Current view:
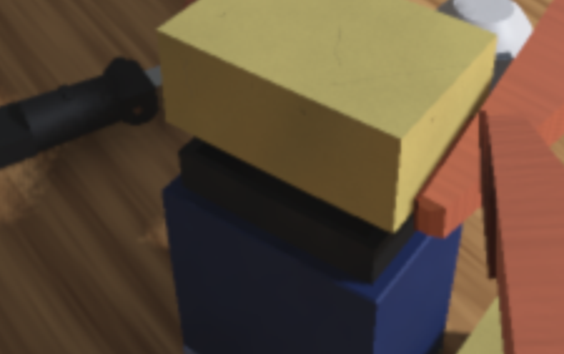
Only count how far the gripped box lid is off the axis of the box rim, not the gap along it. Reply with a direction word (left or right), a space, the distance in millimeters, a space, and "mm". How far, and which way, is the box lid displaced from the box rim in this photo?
right 1.9 mm
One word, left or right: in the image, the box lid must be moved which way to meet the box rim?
left
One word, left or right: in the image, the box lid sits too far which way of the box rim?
right
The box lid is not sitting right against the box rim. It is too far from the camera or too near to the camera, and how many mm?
Too near to the camera, by 7.1 mm.
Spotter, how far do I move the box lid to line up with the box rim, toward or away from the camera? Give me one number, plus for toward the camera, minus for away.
-7.1 mm
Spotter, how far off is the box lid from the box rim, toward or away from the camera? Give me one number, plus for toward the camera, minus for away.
+7.1 mm
